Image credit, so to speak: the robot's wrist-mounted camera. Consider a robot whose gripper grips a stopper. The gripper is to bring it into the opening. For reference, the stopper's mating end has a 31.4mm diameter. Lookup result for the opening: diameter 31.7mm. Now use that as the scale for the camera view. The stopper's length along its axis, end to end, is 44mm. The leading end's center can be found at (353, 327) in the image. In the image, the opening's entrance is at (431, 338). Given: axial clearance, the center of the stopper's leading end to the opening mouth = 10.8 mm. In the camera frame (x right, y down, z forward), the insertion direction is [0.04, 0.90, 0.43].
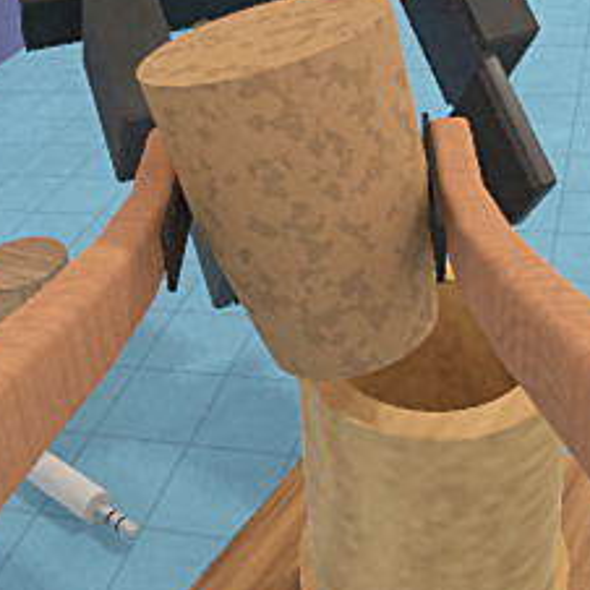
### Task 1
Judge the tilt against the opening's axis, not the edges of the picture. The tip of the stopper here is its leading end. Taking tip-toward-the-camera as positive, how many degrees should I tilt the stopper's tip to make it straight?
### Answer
-6.3 degrees

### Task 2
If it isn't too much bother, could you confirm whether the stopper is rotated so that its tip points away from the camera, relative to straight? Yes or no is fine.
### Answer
No

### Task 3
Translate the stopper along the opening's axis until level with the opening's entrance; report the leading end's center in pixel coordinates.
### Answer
(356, 387)

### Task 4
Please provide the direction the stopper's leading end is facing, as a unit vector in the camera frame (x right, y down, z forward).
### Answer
[0.26, 0.91, 0.31]

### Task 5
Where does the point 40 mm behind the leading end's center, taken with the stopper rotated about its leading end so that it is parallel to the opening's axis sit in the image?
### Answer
(343, 64)

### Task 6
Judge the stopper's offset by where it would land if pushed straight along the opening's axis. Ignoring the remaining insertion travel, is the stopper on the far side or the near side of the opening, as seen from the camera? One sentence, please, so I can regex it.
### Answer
It is on the near side.

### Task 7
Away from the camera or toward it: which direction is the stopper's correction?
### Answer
Away from the camera.

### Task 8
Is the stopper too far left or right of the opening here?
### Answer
left

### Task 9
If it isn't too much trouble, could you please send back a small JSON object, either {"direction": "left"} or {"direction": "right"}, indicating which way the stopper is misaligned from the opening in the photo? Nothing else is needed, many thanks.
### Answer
{"direction": "left"}

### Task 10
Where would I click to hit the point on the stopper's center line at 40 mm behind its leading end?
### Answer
(272, 61)

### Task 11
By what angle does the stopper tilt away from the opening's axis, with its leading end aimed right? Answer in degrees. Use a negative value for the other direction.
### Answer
13.3

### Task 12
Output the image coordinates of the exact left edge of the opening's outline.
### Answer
(328, 339)

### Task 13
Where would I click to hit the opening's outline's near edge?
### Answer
(437, 412)
